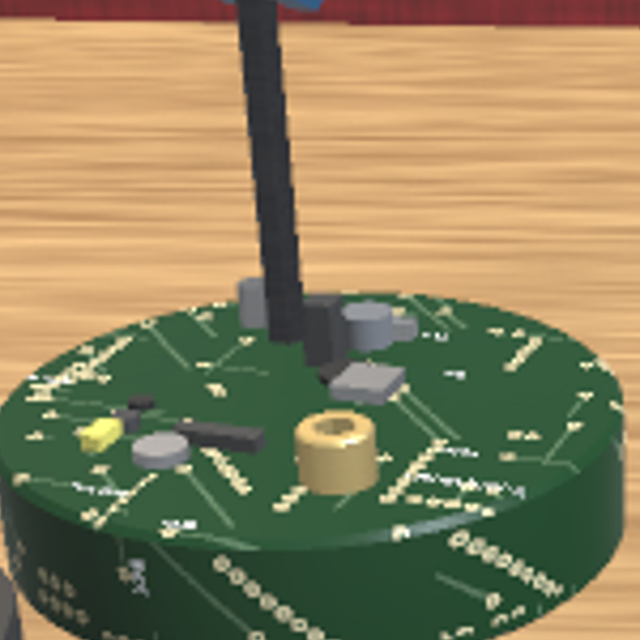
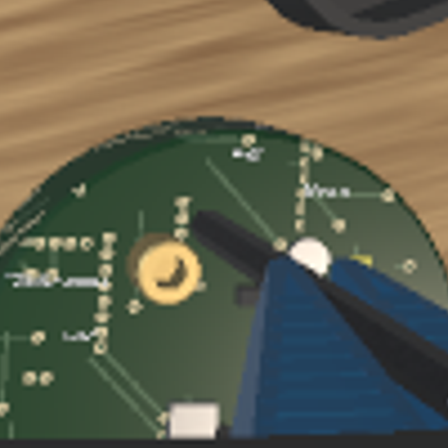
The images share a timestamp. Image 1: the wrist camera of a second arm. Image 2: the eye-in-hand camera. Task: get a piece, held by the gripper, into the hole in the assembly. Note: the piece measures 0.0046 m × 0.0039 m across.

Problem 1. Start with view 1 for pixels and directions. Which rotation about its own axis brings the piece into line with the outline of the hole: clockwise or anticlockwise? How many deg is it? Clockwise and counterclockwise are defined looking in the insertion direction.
Hard to tell from this view: probably between 24° clockwise and 9° anticlockwise. I'd look again from closer, or from another side.

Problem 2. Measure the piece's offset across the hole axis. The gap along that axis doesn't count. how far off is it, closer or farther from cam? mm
closer, 8.4 mm

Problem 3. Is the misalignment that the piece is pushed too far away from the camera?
No
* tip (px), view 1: [287, 338]
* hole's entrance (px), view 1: [334, 426]
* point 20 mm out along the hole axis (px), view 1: [320, 258]
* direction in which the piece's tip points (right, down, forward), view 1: [0.00, 0.87, 0.49]
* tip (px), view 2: [205, 225]
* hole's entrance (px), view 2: [170, 273]
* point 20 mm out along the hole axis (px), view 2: [212, 308]
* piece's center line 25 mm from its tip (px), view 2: [270, 268]
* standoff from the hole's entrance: 14.4 mm
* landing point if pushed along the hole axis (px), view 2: [175, 205]
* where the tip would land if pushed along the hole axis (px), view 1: [299, 460]
